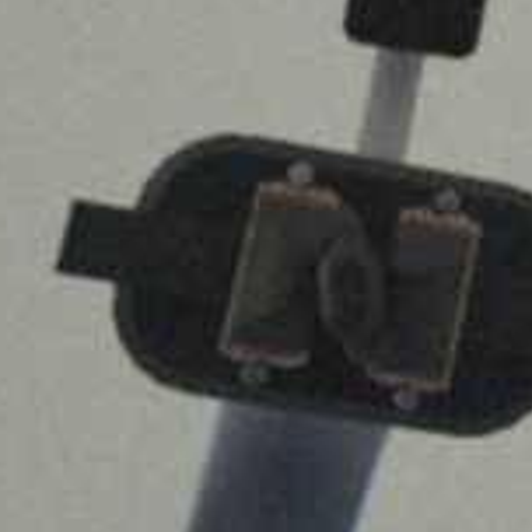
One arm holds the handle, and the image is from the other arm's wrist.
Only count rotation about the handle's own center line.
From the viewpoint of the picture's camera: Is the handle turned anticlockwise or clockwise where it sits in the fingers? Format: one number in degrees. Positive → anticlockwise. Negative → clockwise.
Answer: +17

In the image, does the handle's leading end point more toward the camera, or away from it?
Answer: Toward

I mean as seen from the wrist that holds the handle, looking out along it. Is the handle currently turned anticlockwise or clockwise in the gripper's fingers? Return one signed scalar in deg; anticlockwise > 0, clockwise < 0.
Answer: -17
